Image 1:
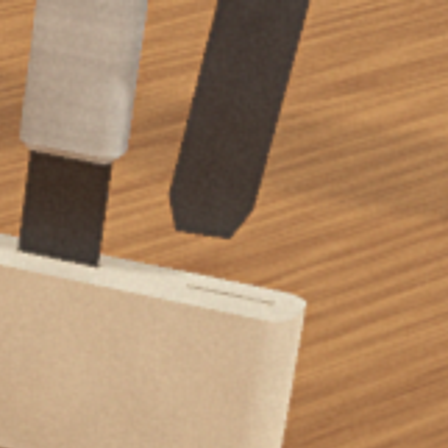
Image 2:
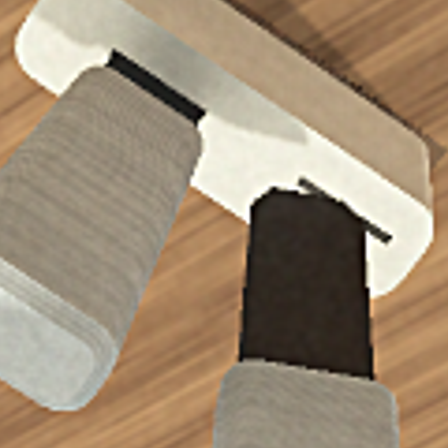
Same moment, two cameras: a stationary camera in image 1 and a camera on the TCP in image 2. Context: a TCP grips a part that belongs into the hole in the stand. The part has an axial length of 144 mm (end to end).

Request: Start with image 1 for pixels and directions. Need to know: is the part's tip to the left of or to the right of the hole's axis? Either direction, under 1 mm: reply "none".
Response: left
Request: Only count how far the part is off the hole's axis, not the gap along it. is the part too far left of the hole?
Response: yes
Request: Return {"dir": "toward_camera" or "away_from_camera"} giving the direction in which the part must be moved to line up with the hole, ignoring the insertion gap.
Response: {"dir": "toward_camera"}
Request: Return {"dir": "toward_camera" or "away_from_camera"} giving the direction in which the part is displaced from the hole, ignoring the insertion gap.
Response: {"dir": "away_from_camera"}
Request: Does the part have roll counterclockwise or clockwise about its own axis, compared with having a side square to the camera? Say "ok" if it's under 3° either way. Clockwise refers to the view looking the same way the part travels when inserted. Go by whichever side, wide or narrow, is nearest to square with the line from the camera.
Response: counterclockwise
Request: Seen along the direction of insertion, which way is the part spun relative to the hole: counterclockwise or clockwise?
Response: It's spun counterclockwise.
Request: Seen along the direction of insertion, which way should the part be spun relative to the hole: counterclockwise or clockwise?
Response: It should be spun clockwise.
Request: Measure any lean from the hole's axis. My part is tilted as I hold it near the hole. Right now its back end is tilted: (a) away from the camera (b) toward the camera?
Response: b
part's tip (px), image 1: [202, 235]
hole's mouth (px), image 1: [230, 294]
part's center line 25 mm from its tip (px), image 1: [229, 131]
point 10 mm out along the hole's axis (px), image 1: [237, 251]
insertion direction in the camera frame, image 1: [-0.07, 0.89, 0.44]
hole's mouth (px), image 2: [344, 210]
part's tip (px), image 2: [307, 194]
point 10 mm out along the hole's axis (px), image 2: [342, 230]
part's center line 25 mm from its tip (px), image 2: [307, 265]
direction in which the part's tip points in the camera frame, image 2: [-0.03, -0.44, 0.90]
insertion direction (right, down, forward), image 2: [0.02, -0.32, 0.95]
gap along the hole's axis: 11 mm
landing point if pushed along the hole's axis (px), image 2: [311, 173]
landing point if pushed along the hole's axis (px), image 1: [194, 283]
